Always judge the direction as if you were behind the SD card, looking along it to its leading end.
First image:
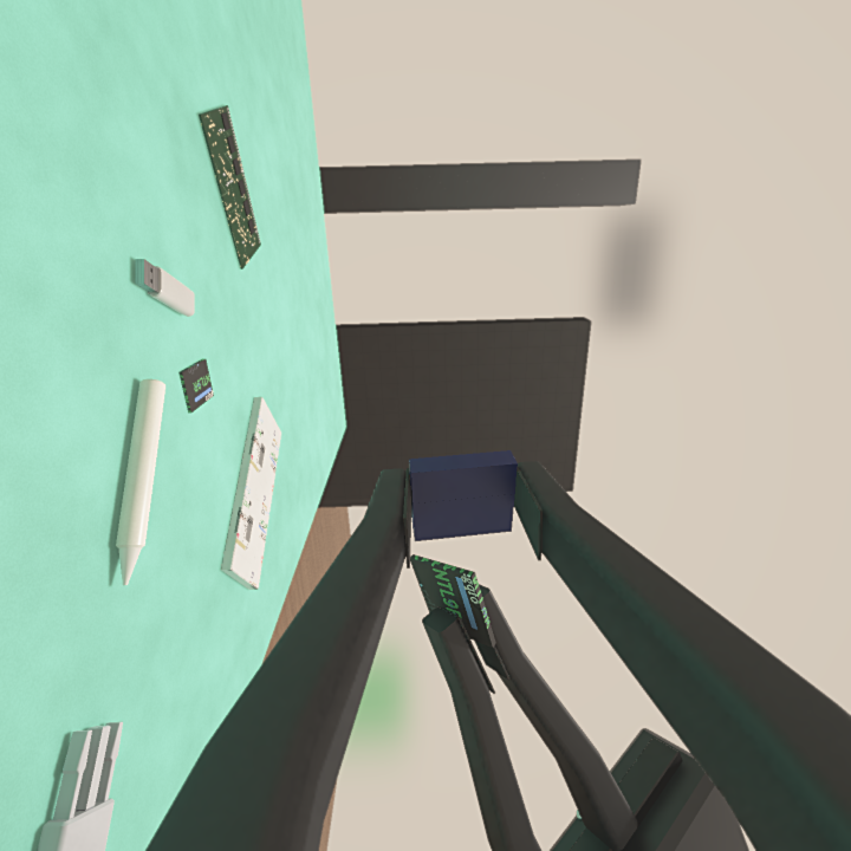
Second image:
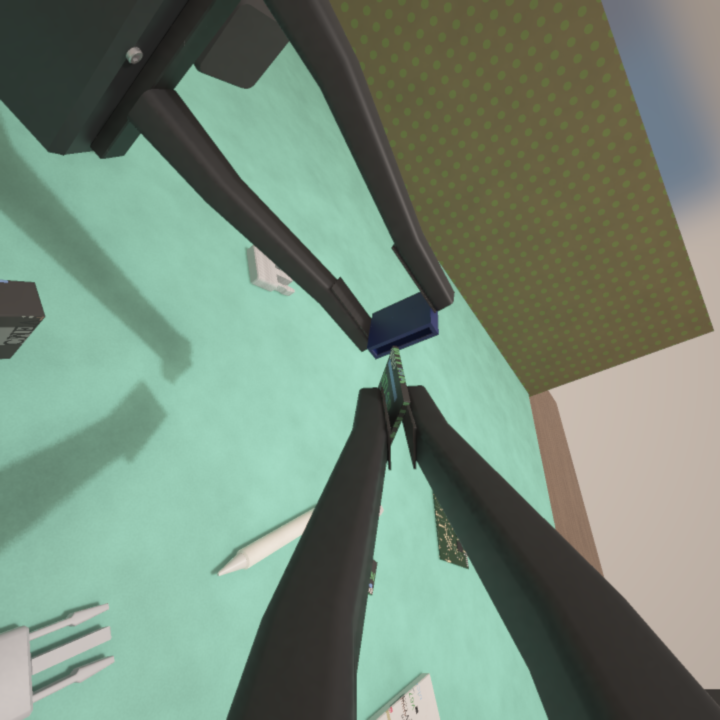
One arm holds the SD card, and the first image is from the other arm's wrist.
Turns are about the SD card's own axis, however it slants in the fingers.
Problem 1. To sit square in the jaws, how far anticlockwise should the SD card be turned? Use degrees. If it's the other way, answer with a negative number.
+18
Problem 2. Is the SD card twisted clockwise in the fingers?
yes
